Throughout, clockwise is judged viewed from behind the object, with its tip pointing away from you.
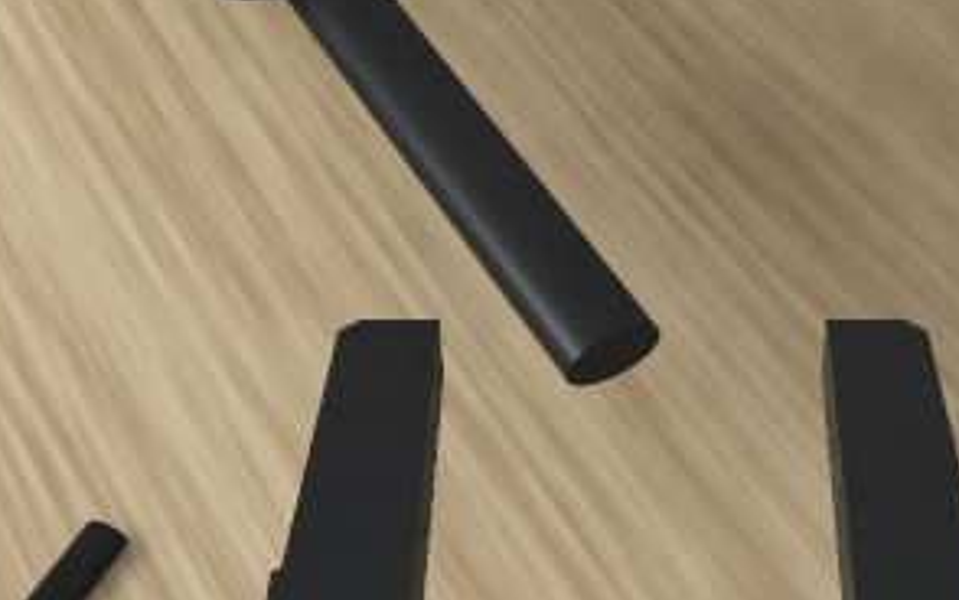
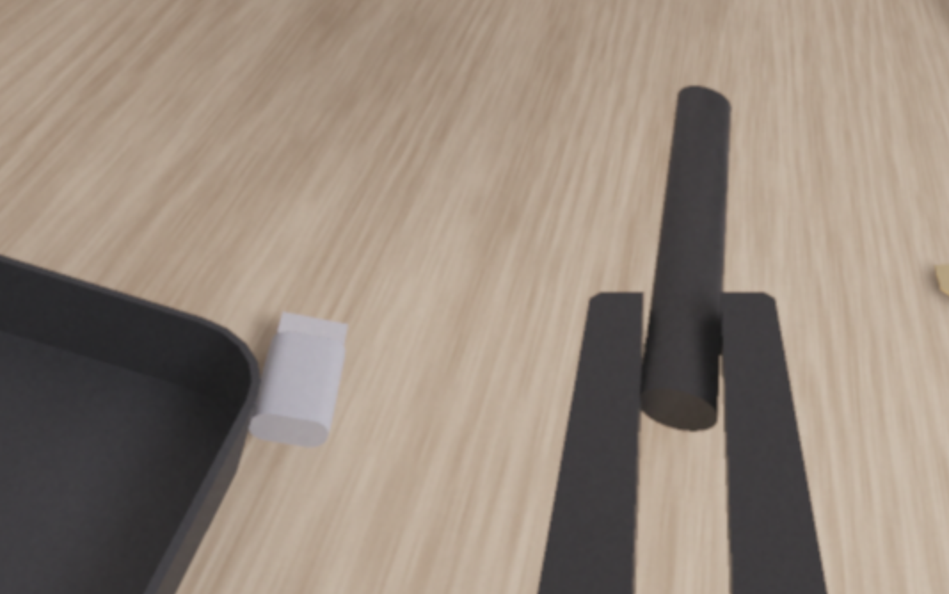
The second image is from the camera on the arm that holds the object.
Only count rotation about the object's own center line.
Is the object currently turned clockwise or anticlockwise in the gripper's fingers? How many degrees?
Clockwise, 20 degrees
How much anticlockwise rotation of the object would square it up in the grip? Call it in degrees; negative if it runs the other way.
20
